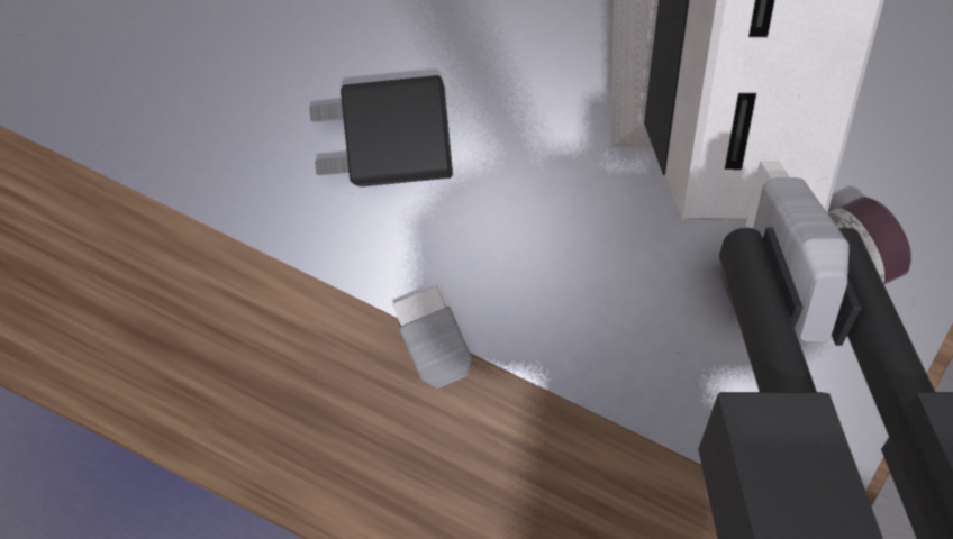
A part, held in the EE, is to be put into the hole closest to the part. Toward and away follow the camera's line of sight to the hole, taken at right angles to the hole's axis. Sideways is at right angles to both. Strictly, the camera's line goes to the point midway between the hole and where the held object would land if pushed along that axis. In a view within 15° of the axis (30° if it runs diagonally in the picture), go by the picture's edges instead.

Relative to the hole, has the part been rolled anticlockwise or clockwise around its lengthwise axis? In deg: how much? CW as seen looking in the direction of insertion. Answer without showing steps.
0.0 deg

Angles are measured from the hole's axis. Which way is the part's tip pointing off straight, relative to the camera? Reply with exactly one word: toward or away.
toward

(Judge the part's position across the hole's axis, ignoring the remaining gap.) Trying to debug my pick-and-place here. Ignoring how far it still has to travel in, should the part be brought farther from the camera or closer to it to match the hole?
Closer

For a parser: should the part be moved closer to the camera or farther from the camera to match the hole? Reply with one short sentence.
It should be moved closer to the camera.

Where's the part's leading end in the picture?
[759, 200]

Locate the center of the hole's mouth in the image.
[740, 132]

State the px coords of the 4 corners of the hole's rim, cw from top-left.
[738, 92], [757, 92], [742, 169], [724, 169]

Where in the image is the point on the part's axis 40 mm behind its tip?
[822, 309]

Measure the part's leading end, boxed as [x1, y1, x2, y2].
[742, 159, 778, 239]

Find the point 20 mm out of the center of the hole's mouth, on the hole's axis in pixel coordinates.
[761, 167]

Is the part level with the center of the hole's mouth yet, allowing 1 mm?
No

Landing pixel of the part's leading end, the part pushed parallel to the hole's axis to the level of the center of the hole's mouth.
[728, 144]
